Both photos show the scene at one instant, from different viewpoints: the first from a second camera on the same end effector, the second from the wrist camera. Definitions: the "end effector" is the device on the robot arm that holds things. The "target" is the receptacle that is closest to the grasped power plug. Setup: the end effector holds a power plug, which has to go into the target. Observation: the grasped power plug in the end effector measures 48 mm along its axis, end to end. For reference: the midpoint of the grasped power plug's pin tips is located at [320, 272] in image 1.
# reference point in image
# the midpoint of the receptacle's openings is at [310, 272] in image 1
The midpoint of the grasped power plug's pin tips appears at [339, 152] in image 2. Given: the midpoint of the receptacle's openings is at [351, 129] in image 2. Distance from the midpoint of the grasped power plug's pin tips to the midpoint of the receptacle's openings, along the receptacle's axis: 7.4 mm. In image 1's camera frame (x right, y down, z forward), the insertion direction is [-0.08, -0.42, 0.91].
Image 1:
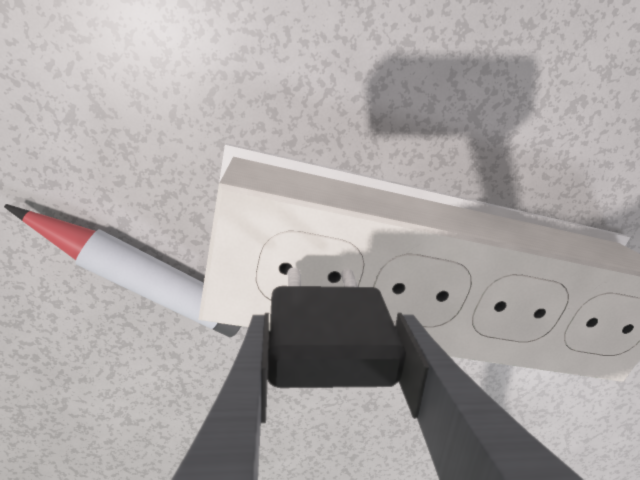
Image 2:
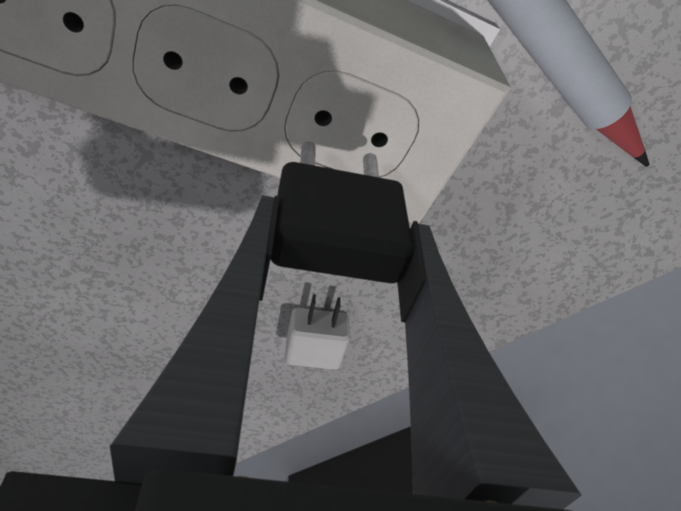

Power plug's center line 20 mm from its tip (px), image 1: [326, 305]
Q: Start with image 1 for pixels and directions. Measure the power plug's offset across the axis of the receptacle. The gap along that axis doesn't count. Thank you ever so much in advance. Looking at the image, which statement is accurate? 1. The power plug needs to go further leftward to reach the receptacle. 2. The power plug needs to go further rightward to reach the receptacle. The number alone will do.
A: 1
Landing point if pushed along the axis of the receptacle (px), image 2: [339, 139]
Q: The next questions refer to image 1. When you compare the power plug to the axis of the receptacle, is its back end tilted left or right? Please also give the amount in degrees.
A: 0 degrees
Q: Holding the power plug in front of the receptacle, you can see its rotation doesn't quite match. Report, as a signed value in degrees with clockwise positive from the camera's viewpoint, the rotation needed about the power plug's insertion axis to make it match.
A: +10 degrees
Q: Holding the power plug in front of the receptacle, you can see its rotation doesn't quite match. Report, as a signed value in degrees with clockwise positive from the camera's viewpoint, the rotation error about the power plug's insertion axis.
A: -10 degrees
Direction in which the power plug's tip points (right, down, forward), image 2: [-0.01, -0.68, 0.73]
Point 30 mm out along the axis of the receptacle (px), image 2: [354, 185]
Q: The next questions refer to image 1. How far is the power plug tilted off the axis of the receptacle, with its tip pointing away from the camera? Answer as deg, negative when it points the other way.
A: 0
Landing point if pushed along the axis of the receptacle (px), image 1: [318, 262]
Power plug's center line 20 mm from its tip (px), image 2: [340, 191]
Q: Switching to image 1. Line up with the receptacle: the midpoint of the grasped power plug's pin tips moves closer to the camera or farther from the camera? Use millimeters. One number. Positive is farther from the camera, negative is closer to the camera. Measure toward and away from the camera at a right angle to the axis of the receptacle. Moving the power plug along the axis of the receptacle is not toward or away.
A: +3.8
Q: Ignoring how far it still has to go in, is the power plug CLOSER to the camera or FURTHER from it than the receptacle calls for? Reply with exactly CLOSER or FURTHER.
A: CLOSER
